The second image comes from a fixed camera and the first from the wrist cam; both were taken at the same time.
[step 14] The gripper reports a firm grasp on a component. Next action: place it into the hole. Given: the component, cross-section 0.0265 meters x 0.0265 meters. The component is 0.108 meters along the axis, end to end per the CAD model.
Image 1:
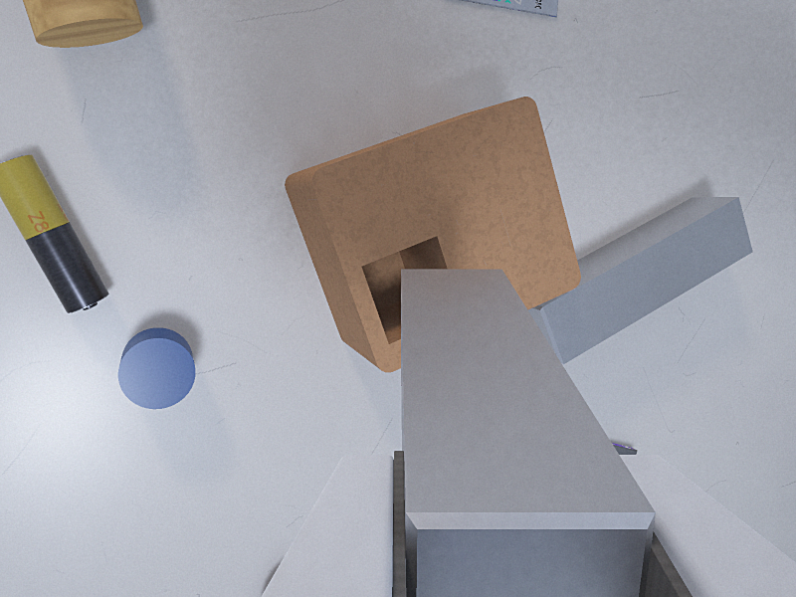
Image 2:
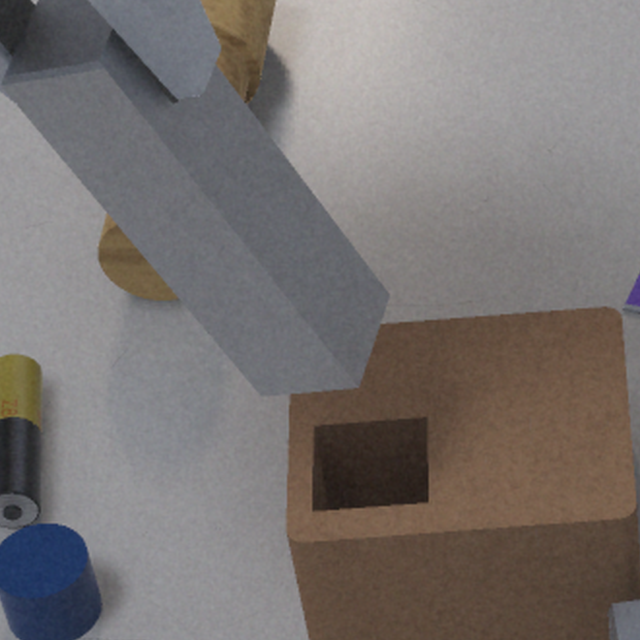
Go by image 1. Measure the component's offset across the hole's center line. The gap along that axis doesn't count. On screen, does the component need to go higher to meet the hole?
Yes

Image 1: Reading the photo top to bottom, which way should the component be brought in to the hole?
Toward the top

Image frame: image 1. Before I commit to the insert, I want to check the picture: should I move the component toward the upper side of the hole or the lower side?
Move it toward the upper side in the picture.

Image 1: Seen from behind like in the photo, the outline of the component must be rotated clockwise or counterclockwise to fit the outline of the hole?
counterclockwise

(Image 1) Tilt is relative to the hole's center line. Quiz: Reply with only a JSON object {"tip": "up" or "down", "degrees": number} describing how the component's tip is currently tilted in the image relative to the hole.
{"tip": "up", "degrees": 15}

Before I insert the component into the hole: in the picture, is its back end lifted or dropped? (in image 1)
Dropped

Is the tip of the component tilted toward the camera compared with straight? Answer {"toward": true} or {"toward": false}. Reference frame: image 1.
{"toward": false}

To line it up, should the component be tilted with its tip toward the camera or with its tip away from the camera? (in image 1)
Tilt it 16° with its tip toward the camera.

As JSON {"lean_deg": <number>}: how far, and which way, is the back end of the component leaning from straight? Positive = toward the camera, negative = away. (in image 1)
{"lean_deg": 16}

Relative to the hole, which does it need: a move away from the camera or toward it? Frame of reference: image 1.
away

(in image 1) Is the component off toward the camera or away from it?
toward
